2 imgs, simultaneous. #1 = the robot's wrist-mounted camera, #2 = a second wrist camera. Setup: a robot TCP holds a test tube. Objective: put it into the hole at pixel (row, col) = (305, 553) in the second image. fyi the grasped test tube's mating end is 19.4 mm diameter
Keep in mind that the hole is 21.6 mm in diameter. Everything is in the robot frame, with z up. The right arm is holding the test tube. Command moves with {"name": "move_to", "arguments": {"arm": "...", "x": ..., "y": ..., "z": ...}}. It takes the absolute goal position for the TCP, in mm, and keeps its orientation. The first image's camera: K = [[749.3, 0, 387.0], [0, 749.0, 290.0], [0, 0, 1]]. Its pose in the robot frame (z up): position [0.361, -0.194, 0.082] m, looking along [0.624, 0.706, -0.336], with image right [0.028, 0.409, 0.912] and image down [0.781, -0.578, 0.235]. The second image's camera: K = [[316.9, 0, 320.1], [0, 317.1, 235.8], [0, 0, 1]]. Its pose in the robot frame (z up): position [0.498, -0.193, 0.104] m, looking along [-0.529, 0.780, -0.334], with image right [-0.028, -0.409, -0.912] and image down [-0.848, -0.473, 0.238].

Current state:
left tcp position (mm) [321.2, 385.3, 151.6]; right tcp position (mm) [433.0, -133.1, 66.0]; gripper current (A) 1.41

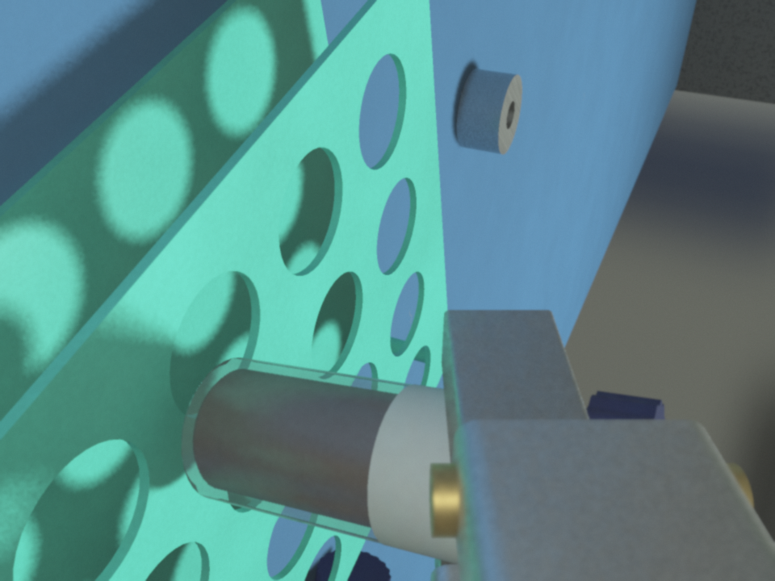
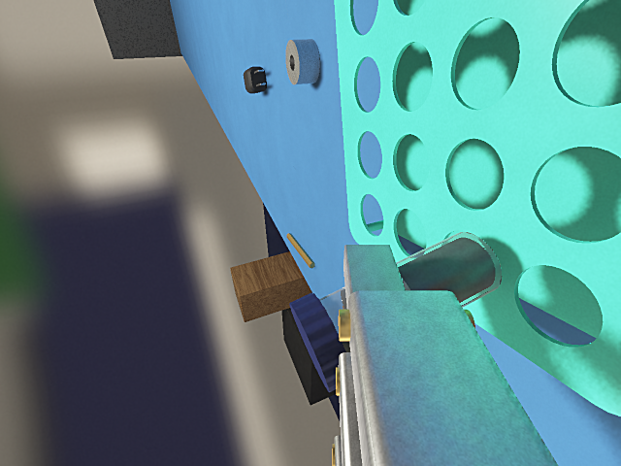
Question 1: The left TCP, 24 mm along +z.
{"name": "move_to", "arguments": {"arm": "left", "x": 321.2, "y": 385.3, "z": 175.6}}
